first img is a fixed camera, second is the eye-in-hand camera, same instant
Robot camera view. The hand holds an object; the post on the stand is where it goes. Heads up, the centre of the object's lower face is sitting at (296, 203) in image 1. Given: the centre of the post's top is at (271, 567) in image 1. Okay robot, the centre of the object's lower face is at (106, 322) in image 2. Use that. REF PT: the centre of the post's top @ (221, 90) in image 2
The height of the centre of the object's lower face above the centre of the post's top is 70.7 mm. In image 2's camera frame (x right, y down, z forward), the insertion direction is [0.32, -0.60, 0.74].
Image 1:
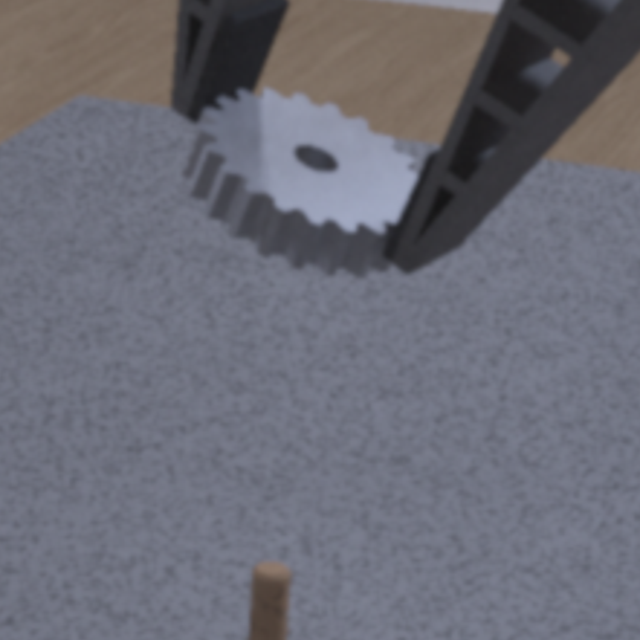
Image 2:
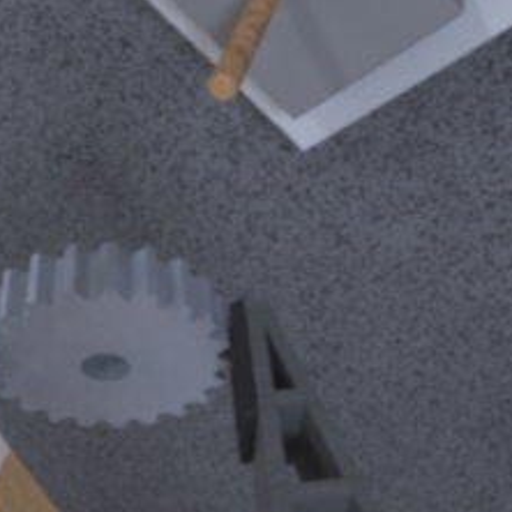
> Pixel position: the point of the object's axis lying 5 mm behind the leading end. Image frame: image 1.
(306, 180)

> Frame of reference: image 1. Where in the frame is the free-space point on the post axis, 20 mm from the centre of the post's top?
(277, 470)

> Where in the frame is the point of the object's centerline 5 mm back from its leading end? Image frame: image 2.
(106, 345)

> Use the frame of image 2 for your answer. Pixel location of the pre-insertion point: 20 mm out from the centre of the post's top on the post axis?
(195, 144)

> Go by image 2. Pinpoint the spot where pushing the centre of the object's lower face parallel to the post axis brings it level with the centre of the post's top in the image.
(221, 86)

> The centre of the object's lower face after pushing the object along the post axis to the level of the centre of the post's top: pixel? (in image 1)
(275, 565)

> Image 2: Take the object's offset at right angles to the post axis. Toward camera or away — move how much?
1.1 mm away from the camera.

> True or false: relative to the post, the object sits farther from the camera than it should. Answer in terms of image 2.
False

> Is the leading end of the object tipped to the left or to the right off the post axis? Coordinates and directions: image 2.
Left

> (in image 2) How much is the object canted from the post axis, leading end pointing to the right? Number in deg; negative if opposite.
-20

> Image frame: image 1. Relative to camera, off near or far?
Far

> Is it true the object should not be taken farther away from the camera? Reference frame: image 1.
Yes
